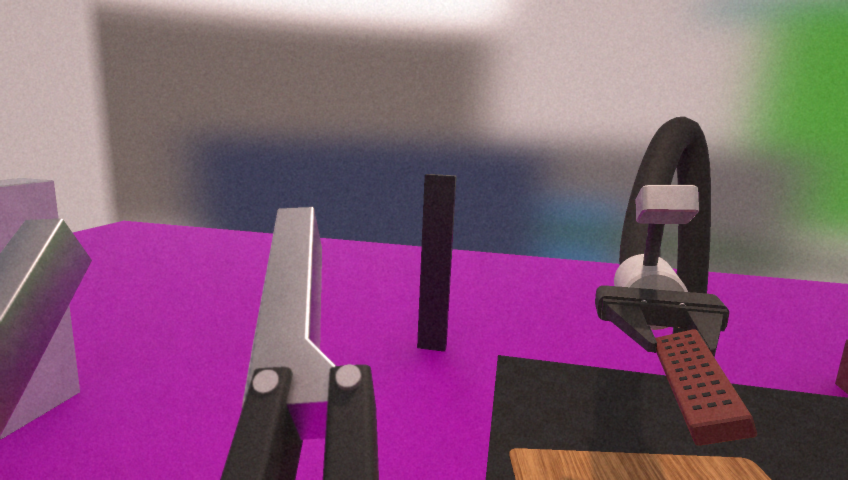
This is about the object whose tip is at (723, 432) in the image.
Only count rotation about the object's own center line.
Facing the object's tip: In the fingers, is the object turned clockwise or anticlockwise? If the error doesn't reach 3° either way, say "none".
Anticlockwise
